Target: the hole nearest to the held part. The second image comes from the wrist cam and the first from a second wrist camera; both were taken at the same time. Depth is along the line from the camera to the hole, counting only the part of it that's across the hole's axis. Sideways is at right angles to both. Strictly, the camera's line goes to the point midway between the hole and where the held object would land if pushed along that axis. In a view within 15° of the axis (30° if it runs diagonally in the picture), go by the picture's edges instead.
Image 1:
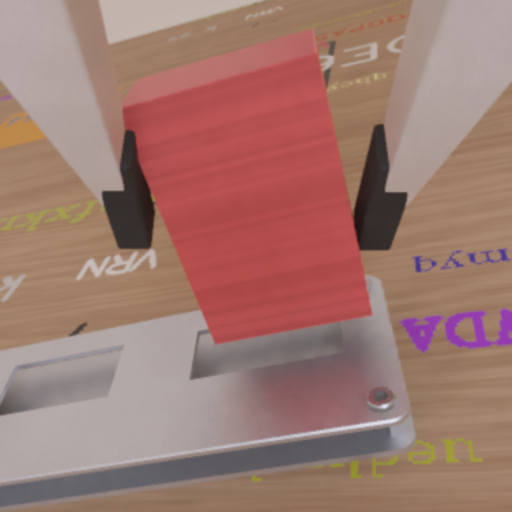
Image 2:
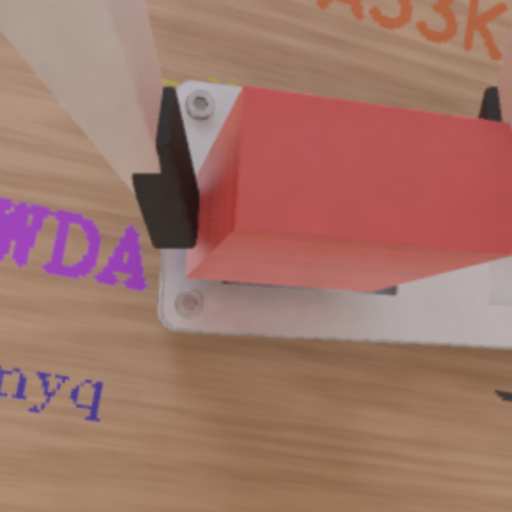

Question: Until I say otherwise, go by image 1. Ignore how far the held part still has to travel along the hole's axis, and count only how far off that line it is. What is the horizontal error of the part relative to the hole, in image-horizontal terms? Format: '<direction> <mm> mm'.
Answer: right 9 mm

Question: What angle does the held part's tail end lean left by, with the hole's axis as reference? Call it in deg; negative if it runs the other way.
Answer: 0.0

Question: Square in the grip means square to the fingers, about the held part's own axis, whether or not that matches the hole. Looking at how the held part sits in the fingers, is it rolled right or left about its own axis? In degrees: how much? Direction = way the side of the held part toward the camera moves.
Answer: left, 2.6°

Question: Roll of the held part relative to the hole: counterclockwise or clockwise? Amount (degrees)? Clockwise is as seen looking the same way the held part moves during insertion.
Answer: clockwise, 0.5°
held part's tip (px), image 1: x=291, y=307
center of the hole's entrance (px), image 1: x=265, y=340
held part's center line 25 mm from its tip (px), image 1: x=265, y=220
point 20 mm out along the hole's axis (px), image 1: x=243, y=278
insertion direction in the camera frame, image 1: [0.28, 0.78, 0.56]
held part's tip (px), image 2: x=282, y=240
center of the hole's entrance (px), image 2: x=314, y=245
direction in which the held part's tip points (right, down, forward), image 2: [-0.26, 0.06, 0.96]
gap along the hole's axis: 8 mm
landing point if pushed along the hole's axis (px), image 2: x=273, y=246
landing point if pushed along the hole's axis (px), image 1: x=299, y=332

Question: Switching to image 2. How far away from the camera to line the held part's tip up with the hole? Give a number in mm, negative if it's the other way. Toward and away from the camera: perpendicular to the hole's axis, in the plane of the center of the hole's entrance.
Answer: +8
